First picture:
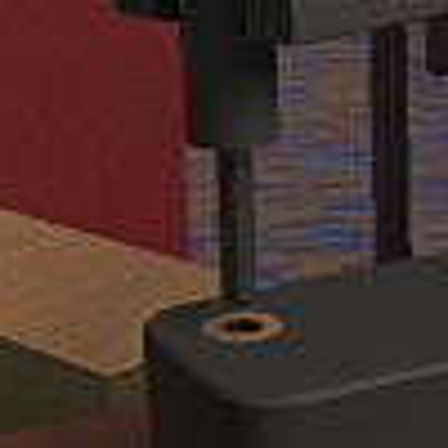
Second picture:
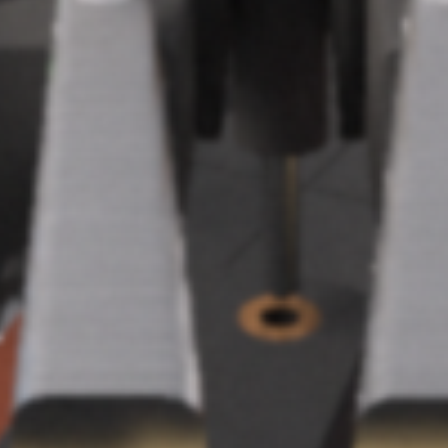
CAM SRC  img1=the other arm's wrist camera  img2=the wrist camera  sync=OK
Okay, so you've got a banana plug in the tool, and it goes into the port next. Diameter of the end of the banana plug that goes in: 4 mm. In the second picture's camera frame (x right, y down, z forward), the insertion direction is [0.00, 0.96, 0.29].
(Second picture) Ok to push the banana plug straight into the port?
Yes. It's lined up and straight, so push it straight in.

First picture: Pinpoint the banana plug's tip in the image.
(239, 302)

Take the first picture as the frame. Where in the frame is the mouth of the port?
(241, 326)

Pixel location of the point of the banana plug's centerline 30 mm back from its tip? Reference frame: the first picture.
(227, 25)

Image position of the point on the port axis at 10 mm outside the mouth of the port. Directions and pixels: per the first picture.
(238, 236)

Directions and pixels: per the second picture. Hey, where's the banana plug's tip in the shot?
(280, 293)

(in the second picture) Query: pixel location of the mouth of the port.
(279, 317)

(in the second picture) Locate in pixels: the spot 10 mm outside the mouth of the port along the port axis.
(280, 232)

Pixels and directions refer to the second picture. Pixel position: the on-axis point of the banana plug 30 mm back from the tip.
(280, 26)

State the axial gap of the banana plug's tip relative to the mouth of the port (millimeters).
2.8 mm

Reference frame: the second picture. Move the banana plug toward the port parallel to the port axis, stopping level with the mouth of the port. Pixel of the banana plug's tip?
(280, 316)

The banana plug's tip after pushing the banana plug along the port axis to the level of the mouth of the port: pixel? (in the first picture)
(240, 326)
